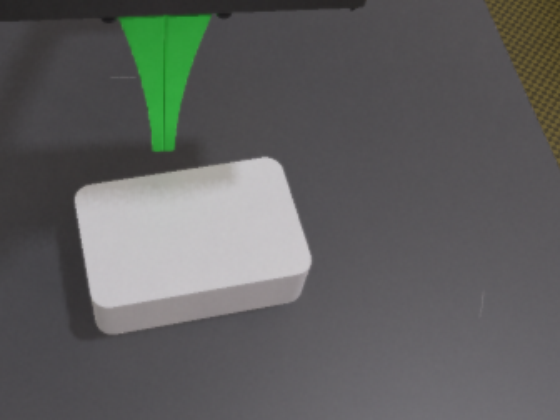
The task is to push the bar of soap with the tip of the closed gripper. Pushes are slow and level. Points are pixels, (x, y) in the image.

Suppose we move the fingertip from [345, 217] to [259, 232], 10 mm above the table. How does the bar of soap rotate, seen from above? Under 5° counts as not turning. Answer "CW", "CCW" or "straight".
straight

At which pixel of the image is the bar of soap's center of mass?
[190, 244]

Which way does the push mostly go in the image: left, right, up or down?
left
